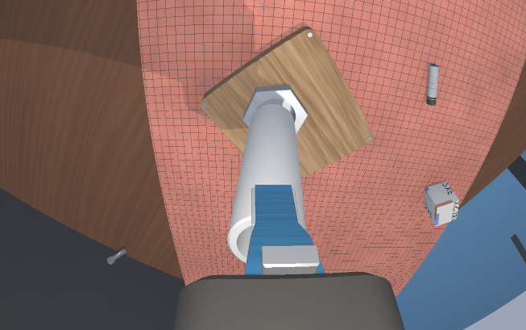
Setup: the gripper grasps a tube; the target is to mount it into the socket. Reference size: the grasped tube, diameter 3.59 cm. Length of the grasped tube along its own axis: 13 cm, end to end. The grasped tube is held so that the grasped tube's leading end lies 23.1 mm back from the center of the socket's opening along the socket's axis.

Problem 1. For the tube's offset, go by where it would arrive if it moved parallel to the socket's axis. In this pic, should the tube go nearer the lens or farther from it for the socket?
Farther
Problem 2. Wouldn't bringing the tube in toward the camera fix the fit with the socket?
No
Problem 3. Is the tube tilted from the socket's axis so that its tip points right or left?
Right
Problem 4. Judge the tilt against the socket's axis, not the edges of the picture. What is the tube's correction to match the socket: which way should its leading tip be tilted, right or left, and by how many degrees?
Left, 2 degrees
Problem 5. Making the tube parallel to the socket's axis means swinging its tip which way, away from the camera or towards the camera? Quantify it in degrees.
Towards, 2 degrees
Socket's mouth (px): (275, 117)
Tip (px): (272, 124)
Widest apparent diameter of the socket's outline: 41 px
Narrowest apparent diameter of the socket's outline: 36 px
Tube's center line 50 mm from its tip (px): (271, 154)
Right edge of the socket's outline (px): (295, 116)
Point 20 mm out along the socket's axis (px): (276, 127)
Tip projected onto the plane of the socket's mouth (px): (271, 113)
